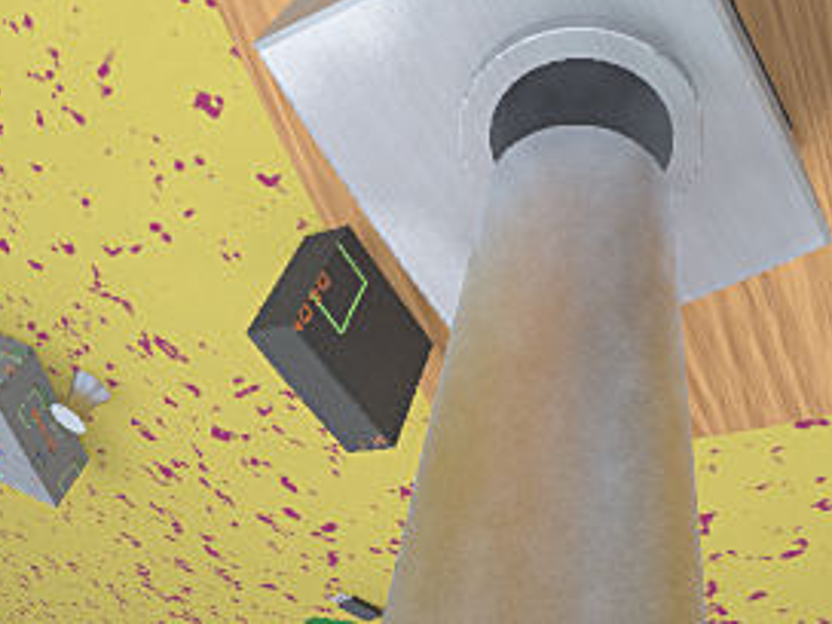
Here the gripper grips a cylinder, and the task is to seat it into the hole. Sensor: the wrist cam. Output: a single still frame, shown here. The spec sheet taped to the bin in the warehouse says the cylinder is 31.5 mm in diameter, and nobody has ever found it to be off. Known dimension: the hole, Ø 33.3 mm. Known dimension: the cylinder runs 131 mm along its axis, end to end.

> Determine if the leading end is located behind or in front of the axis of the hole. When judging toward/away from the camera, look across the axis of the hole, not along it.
behind
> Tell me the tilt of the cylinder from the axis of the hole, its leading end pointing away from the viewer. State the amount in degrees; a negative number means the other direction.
0
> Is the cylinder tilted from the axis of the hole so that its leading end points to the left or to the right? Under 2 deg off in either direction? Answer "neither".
neither
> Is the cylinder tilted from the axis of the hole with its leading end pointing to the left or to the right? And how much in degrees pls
right, 1 deg
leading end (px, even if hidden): (578, 197)
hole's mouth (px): (581, 141)
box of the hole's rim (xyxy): [490, 58, 673, 216]
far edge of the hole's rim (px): (578, 216)
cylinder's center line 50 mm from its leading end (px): (562, 407)
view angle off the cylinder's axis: 33 deg
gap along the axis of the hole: 10 mm
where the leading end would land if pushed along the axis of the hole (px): (579, 168)
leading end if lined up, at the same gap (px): (580, 170)
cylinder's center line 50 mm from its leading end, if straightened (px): (570, 408)
